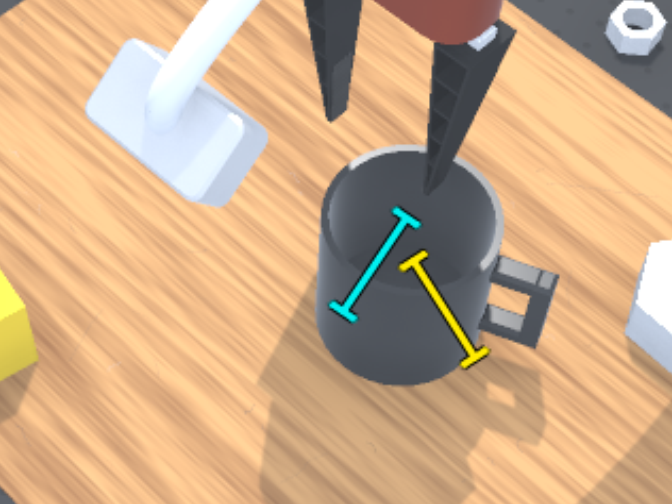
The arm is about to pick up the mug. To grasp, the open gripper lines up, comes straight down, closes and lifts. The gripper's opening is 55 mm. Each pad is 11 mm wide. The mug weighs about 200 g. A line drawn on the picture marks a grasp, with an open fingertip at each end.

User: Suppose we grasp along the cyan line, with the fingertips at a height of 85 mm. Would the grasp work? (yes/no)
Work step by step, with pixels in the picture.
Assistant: Open fingertips: (343, 311) and (406, 217)
Way in: clear.
Between the pads: nothing. They close 6 mm short of it.
Answer: no
